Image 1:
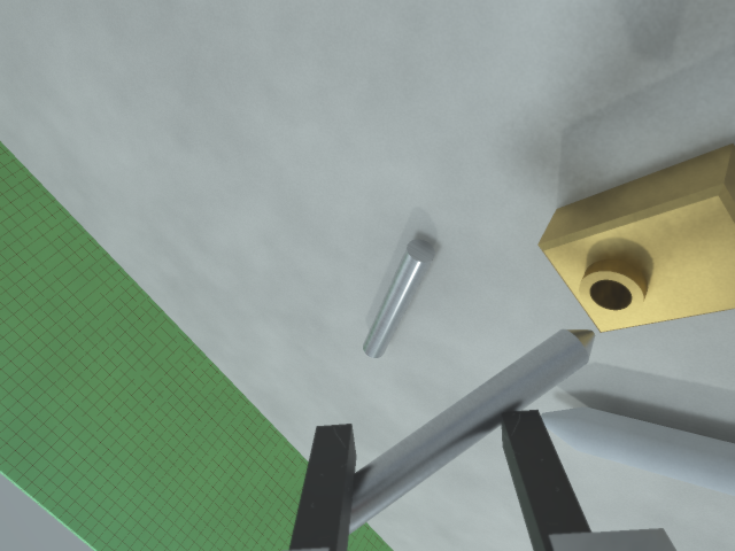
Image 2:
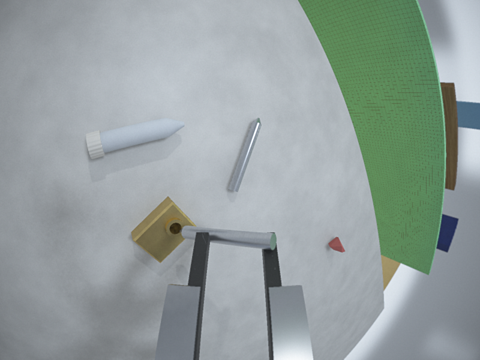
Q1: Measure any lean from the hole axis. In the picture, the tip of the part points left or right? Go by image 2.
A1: left

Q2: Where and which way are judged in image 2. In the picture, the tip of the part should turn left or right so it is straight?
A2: right

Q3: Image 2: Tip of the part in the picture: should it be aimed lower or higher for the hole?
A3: higher

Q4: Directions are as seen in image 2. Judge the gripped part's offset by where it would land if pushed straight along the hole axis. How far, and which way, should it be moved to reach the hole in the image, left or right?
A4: 1 mm left

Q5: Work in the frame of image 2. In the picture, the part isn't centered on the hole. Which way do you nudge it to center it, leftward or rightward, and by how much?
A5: Leftward, 1 mm

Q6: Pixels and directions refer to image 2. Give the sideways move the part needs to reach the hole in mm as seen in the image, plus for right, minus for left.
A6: -1 mm

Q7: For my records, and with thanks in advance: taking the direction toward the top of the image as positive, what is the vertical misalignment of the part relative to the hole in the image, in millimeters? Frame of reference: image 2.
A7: +3 mm
